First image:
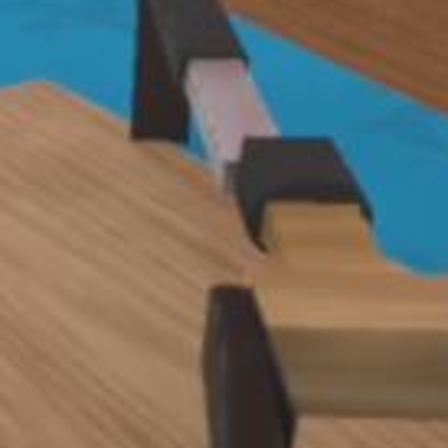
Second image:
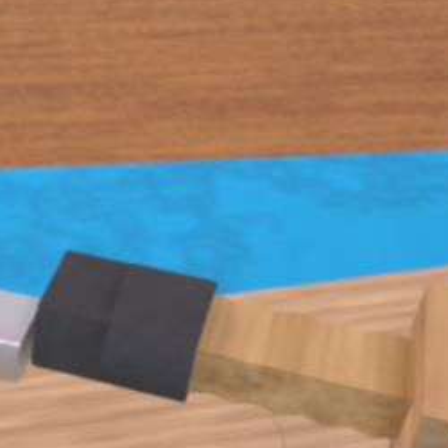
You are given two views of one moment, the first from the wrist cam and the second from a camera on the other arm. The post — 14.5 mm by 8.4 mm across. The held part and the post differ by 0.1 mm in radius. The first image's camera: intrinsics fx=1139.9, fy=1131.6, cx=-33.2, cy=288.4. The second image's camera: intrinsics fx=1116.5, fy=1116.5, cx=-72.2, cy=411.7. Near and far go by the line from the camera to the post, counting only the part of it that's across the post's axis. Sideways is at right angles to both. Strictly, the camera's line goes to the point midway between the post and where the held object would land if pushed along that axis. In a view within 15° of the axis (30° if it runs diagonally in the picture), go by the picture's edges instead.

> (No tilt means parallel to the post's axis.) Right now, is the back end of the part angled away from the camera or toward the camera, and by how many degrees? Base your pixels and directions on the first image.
Away from the camera, 2.2 degrees
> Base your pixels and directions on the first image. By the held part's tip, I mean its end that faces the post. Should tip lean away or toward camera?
away
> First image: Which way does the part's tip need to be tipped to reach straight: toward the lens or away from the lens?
Away from the lens, by 2.2°.
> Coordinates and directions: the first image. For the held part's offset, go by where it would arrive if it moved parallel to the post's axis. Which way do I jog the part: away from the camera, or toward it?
away
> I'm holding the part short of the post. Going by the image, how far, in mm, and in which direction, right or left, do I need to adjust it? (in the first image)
6.1 mm, left
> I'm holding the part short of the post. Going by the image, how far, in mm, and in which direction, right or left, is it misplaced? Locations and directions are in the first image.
6.1 mm, right
